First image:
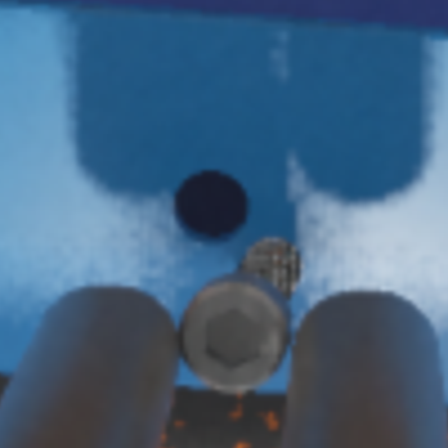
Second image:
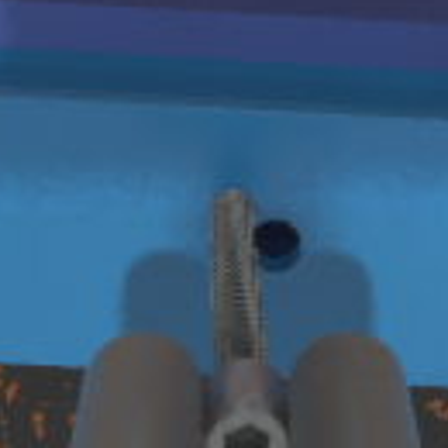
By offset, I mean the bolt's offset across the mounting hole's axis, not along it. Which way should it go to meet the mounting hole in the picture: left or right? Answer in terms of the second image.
Right
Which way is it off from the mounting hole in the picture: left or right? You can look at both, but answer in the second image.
Left
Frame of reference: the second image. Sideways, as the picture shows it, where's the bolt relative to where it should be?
Too far left
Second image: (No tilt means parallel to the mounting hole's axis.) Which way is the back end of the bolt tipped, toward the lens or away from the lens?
Away from the lens
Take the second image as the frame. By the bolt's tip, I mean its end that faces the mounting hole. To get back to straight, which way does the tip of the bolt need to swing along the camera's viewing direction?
Away from the camera
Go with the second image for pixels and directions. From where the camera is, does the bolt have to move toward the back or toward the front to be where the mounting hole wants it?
back
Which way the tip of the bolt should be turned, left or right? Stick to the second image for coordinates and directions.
It should be turned to the right.
